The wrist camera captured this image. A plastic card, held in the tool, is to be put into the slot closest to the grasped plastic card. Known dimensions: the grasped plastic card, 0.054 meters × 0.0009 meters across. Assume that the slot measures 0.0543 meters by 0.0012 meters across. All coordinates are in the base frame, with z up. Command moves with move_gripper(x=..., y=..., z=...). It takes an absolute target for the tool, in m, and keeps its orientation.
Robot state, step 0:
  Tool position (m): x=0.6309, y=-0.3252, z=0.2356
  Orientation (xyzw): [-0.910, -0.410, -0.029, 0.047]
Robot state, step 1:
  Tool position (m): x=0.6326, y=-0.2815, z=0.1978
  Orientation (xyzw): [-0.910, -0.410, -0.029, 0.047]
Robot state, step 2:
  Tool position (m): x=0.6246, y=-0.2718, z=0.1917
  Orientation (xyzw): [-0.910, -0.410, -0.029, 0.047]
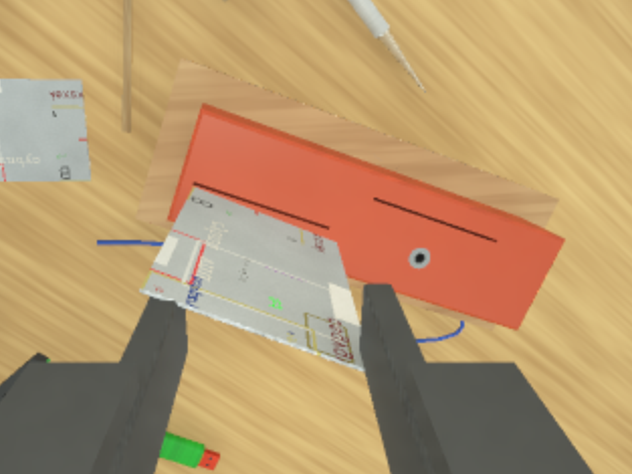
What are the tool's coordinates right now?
x=0.6246, y=-0.2718, z=0.1917
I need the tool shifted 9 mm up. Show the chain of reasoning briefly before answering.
Now at x=0.6246, y=-0.2718, z=0.1917
Move by x=0.0000, y=0.0000, z=0.0090
x: 0.6246 + 0.0000 = 0.6246
y: -0.2718 + 0.0000 = -0.2718
z: 0.1917 + 0.0090 = 0.2007
Answer: move_gripper(x=0.6246, y=-0.2718, z=0.2007)
